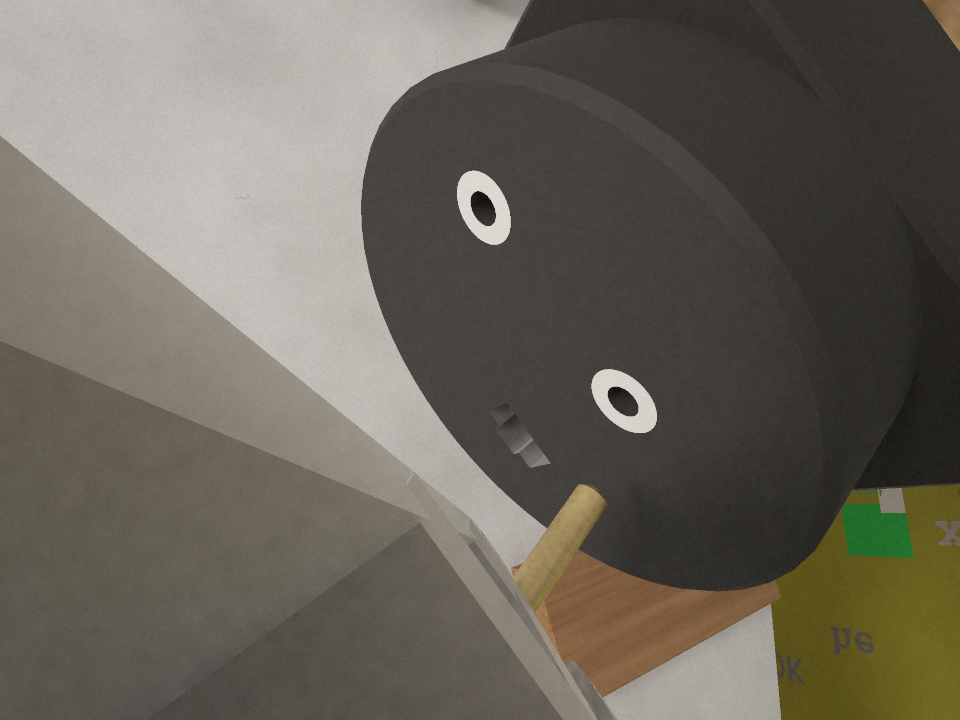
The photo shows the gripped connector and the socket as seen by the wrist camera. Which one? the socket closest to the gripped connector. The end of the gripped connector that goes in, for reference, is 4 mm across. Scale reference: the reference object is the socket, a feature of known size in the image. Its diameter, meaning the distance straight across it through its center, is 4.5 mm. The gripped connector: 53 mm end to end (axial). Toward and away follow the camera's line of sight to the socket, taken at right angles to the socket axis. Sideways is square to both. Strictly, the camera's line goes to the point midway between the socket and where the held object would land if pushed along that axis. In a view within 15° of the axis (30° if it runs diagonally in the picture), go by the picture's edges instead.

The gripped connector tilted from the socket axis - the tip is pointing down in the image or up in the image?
Up

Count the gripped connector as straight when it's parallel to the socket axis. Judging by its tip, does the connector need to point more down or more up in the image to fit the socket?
down

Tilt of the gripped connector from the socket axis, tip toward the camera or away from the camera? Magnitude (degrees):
Toward, 7 degrees

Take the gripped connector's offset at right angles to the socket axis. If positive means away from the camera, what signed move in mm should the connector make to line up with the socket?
-4 mm

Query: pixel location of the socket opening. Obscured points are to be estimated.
(622, 401)

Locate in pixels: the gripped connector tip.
(594, 491)

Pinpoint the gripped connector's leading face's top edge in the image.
(584, 484)

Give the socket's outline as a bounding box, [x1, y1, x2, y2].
[607, 386, 638, 416]

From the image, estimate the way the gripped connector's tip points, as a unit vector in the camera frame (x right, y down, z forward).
[0.62, -0.68, 0.40]

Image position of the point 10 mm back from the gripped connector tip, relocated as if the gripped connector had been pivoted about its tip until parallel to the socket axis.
(539, 549)

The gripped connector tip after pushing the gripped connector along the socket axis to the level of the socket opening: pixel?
(638, 445)

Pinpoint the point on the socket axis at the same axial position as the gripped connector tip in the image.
(575, 446)
